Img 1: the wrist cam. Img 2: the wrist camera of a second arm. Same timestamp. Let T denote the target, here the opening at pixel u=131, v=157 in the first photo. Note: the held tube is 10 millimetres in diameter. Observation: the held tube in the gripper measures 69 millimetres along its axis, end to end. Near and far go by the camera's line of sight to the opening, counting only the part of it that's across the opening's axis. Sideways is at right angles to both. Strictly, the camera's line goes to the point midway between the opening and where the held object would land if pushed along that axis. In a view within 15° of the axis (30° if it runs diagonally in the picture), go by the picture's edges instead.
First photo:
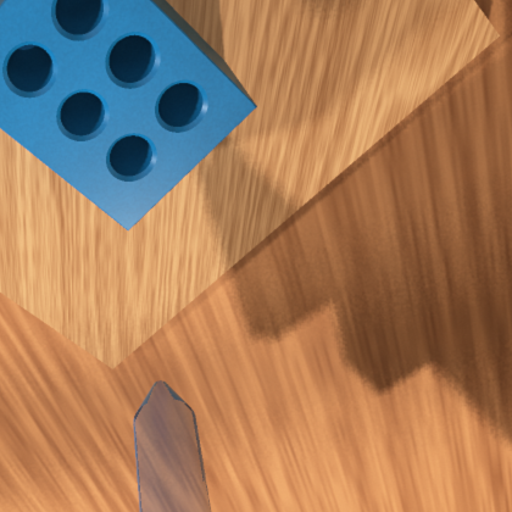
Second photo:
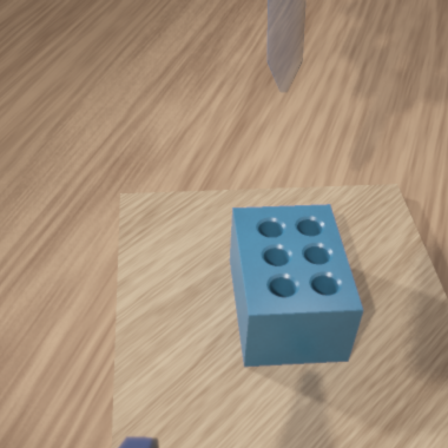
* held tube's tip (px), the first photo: x=160, y=386
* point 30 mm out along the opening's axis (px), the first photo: x=152, y=217
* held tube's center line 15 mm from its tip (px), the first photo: x=167, y=448
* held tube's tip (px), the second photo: x=283, y=90
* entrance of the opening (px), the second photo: x=283, y=285
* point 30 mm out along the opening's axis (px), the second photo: x=291, y=226
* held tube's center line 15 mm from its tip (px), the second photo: x=285, y=39
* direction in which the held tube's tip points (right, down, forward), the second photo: [0.04, 0.74, 0.67]
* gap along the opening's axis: 80.9 mm
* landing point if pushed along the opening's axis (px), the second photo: x=262, y=281
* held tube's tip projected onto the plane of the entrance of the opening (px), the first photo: x=102, y=173
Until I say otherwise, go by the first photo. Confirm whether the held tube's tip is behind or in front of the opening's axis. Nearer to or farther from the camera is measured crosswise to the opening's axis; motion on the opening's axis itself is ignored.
behind
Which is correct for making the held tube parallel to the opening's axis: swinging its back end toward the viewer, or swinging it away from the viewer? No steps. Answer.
away
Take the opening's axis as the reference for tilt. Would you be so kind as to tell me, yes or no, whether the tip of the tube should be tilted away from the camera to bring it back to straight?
No
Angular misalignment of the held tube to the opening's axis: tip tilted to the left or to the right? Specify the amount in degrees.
right, 5.2°
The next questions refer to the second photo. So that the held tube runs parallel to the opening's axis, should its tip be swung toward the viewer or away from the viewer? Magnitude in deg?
away, 4.1°
